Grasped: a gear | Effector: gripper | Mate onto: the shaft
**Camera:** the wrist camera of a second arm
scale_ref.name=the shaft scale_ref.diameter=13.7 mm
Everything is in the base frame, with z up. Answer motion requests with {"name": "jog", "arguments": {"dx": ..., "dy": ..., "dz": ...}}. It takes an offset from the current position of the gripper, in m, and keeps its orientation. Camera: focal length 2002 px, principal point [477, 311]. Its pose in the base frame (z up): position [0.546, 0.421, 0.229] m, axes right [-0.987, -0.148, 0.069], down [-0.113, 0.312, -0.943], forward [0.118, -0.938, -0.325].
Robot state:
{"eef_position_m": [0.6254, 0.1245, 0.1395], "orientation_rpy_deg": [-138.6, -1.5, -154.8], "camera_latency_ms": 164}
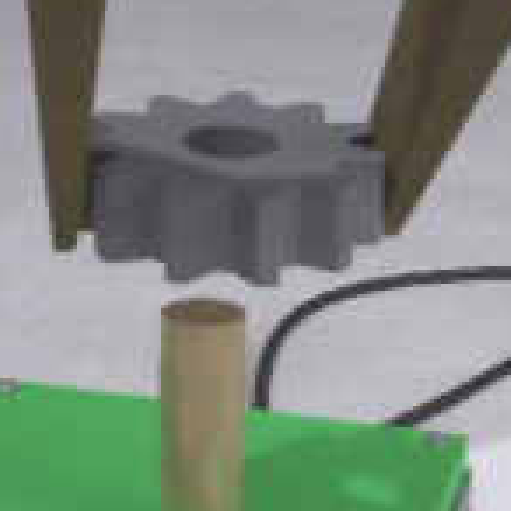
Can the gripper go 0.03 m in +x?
{"name": "jog", "arguments": {"dx": 0.0300, "dy": 0.0000, "dz": 0.0000}}
